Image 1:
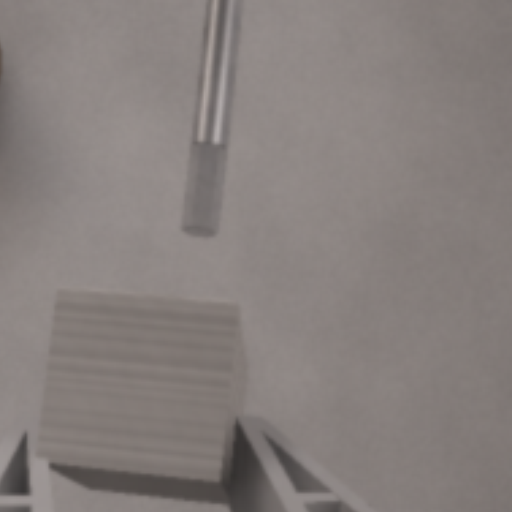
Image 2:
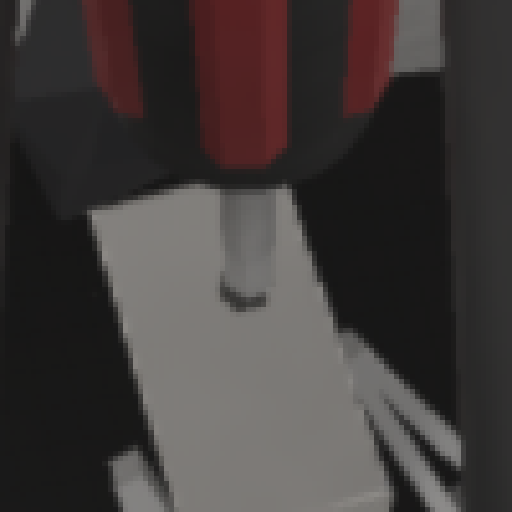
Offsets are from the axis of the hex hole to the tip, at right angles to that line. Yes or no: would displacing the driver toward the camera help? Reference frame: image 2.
No
